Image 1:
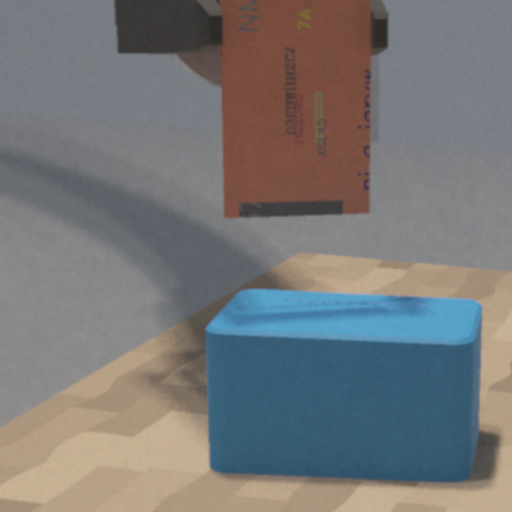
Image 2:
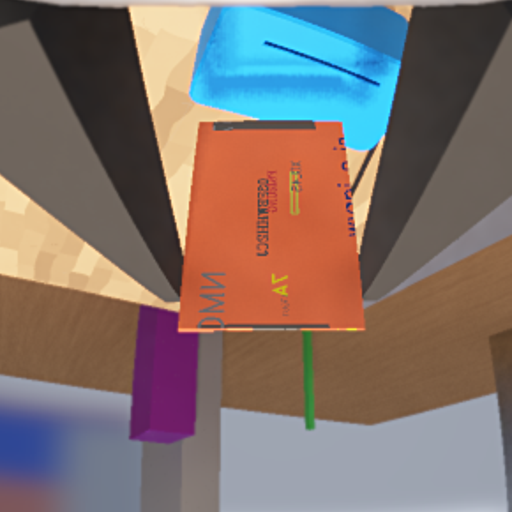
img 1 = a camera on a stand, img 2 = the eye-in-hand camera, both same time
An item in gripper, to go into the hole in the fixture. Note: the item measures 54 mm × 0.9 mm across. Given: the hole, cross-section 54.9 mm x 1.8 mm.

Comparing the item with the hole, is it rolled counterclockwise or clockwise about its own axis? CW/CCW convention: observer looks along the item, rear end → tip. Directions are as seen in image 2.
Counterclockwise
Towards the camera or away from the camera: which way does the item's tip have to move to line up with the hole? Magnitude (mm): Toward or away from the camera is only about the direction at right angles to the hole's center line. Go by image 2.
0.2 mm towards
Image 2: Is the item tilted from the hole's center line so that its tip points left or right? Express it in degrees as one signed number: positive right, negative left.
0.0
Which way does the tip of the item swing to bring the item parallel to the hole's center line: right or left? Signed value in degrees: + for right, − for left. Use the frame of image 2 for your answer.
0.0
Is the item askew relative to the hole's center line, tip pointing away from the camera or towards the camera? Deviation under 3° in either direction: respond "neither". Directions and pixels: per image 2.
neither
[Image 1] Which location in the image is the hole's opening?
[357, 303]
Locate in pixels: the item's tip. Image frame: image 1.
[298, 215]
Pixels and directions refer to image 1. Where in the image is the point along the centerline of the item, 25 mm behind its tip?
[297, 149]
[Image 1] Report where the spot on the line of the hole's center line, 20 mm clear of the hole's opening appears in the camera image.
[357, 252]
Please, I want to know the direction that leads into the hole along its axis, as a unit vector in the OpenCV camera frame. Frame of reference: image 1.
[-0.05, 0.96, 0.28]
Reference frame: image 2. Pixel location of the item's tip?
[270, 120]
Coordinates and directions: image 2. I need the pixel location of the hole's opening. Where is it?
[325, 63]
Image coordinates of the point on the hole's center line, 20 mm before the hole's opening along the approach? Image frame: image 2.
[329, 91]
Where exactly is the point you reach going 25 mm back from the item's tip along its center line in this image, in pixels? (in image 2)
[270, 167]
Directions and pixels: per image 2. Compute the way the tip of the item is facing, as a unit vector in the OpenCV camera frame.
[-0.02, -0.95, 0.30]
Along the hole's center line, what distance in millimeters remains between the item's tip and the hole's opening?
35.8 mm
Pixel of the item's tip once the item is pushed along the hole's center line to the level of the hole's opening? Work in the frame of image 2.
[270, 67]
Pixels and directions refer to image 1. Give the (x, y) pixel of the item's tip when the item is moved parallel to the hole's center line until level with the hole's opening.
[298, 308]
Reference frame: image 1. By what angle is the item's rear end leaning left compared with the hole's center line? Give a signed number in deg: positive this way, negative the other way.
0.0
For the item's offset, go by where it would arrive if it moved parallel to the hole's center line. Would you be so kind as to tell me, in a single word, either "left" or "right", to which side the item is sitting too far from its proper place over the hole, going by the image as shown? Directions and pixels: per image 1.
left
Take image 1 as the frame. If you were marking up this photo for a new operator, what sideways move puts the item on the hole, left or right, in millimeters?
Right, 21.9 mm
